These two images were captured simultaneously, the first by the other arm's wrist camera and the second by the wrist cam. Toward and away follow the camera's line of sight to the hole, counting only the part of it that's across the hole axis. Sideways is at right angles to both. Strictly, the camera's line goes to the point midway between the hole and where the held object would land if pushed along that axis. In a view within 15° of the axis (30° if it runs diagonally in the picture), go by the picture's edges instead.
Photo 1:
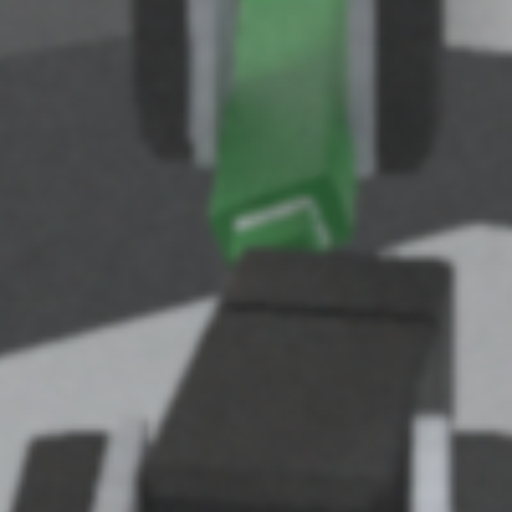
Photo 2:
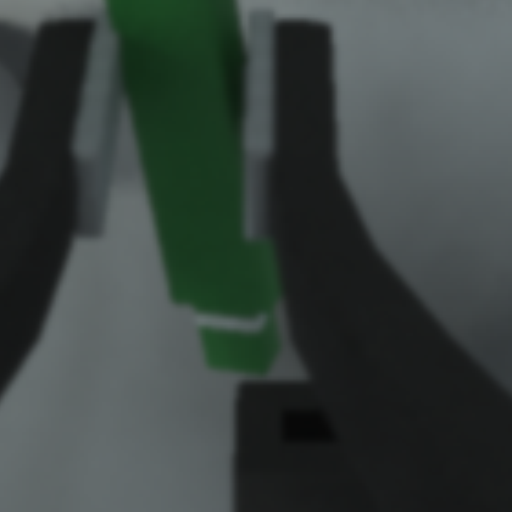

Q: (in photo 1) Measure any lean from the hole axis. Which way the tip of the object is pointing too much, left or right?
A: It points too much to the right.

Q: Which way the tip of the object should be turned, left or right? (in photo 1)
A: It should be turned to the left.

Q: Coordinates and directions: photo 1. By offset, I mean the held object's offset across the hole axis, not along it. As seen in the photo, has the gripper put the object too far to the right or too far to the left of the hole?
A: It has put it too far to the left.

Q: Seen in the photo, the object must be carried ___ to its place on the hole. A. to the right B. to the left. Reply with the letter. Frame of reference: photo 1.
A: A

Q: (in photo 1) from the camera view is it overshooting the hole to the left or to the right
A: to the left

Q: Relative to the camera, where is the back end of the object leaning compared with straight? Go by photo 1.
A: Away from the camera

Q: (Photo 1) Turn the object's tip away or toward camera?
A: away

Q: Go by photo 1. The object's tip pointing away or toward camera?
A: toward
